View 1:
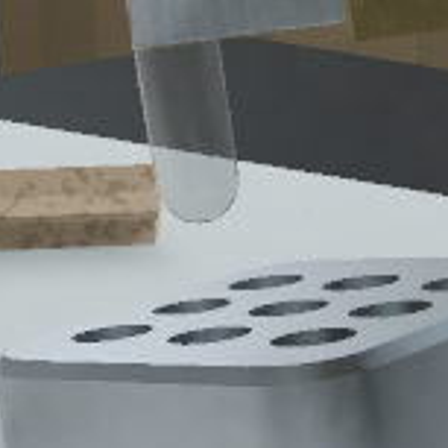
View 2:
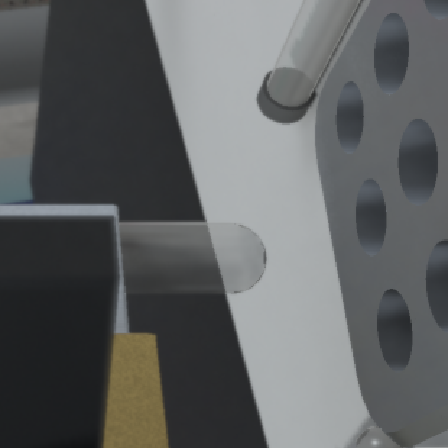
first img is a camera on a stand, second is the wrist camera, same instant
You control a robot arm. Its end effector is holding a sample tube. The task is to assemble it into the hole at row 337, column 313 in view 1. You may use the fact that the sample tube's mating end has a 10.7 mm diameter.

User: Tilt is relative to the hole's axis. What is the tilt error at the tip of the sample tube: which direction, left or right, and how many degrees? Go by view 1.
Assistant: Right, 2°
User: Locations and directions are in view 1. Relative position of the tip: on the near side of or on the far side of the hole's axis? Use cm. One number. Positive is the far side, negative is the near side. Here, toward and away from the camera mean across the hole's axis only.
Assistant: 0.48
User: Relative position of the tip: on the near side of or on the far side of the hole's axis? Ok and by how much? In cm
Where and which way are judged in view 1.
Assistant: 0.48 cm to the far side
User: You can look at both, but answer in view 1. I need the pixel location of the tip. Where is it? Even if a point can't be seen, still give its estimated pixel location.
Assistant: (204, 221)
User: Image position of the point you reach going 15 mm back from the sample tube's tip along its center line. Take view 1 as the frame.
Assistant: (185, 102)
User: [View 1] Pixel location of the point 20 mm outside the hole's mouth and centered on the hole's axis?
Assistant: (295, 179)
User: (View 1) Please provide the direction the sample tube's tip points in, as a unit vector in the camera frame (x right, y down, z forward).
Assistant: [0.15, 0.91, 0.38]
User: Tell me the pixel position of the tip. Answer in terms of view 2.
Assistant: (265, 258)
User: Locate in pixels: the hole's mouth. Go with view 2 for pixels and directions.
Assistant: (394, 330)
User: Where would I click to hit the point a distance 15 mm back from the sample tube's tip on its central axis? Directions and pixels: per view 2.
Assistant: (165, 258)
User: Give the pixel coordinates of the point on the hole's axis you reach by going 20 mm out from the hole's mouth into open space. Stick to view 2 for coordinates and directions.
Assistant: (253, 330)
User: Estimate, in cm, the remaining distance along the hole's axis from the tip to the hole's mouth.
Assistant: 1.56 cm
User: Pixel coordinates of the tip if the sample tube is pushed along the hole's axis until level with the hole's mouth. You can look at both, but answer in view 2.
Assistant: (367, 257)
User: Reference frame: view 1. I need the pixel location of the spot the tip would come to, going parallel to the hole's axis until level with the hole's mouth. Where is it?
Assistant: (219, 342)
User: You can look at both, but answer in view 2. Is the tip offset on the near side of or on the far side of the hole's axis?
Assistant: Far side
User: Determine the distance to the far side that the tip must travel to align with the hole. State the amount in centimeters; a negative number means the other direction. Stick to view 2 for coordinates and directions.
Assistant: -0.79
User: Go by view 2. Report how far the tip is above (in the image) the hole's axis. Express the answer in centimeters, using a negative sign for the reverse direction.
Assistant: 1.04
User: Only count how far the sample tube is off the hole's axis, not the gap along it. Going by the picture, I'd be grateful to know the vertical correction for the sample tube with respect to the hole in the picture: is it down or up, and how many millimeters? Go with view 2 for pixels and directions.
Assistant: Down, 10.4 mm
